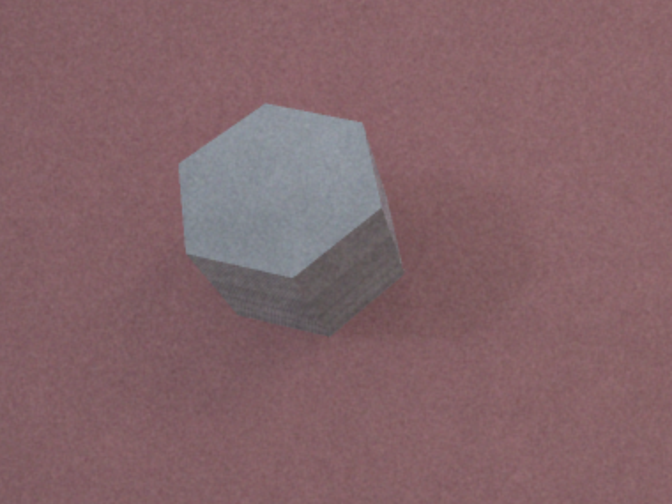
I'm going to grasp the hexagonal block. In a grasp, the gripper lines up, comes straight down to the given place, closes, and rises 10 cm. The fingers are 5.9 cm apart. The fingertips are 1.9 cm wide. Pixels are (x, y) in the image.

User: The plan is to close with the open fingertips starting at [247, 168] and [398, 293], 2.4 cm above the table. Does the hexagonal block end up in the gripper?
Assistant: No
